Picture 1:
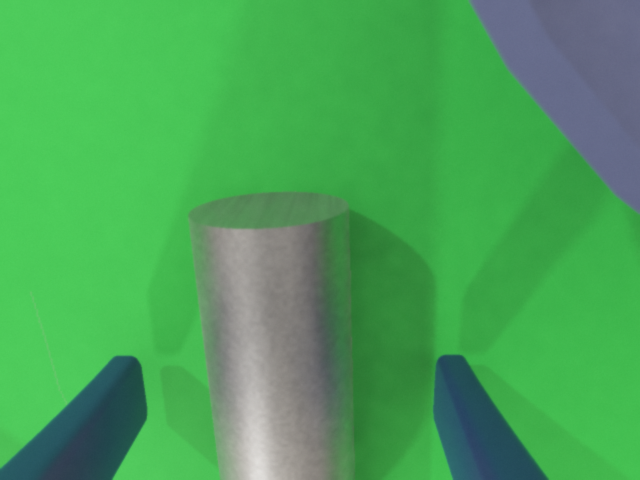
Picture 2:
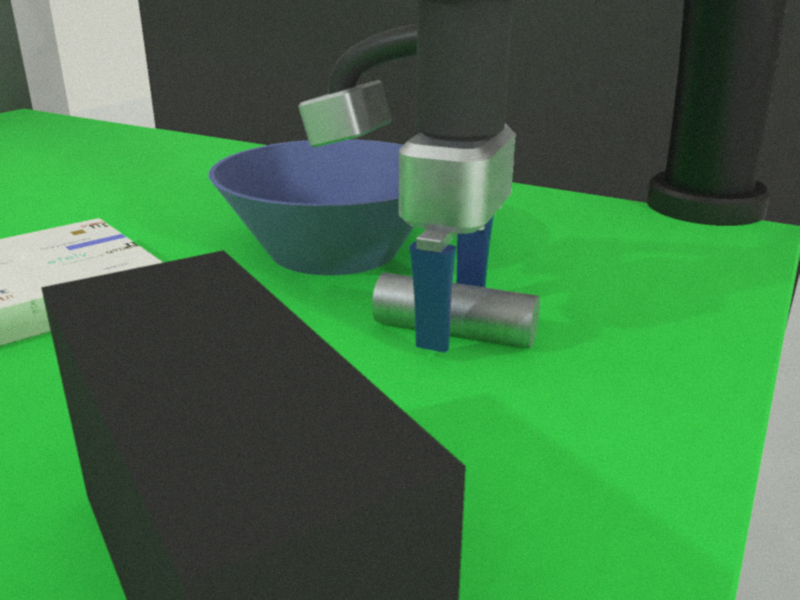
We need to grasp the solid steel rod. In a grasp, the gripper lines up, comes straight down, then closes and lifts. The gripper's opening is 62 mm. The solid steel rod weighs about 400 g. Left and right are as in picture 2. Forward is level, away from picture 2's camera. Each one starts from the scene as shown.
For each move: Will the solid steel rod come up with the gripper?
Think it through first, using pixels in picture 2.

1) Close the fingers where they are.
Open fingertips: [434, 345] and [468, 297]
Their height above the table: 7 mm
Way in: clear.
The fingers overlap it by 21 mm from their tips.
Width at the pads: 27 mm
Once gripped, the pads press on it head-on.
Weight: about 400 g
Center of mass: [455, 309], 2 mm horizontally from the middle of where it's gripped
The pads can hold that.
Answer: Yes.

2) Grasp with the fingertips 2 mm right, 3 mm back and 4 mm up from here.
Open fingertips: [438, 341] and [472, 292]
Their height above the table: 11 mm
Way in: clear.
The fingers overlap it by 17 mm from their tips.
Width at the pads: 27 mm
Once gripped, the pads press on it head-on.
Weight: about 400 g
Center of mass: [455, 309], 1 mm horizontally from the middle of where it's gripped
The pads can hold that.
Answer: Yes.

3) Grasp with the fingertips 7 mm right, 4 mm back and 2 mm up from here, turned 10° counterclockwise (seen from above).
Open fingertips: [459, 347] and [473, 295]
Their height above the table: 9 mm
Way in: clear.
The fingers overlap it by 19 mm from their tips.
Width at the pads: 29 mm
Once gripped, the pads press on it about 10° from head-on.
Weight: about 400 g
Center of mass: [455, 309], 6 mm horizontally from the middle of where it's gripped
The pads can hold that.
Answer: Yes.

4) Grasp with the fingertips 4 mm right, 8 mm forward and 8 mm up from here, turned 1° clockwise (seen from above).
Open fingertips: [440, 324] and [475, 279]
Their height above the table: 15 mm
Way in: clear.
The fingers overlap it by 13 mm from their tips.
Width at the pads: 27 mm
Once gripped, the pads press on it about 5° from head-on.
Weight: about 400 g
Center of mass: [455, 309], 1 mm horizontally from the middle of where it's gripped
The pads can hold that.
Answer: Yes.

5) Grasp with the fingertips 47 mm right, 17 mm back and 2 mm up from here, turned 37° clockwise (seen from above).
Open fingertips: [497, 346] and [588, 317]
Their height above the table: 9 mm
Way in: clear.
The fingers overlap it by 19 mm from their tips.
They meet a corner or a slope.
That's too steep for friction to hold.
Answer: No.

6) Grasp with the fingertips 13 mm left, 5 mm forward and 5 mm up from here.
Open fingertips: [408, 333] and [445, 286]
Their height above the table: 11 mm
Way in: clear.
The fingers overlap it by 16 mm from their tips.
Width at the pads: 27 mm
Once gripped, the pads press on it head-on.
Weight: about 400 g
Center of mass: [455, 309], 15 mm horizontally from the middle of where it's gripped
The pads can hold that.
Answer: Yes.
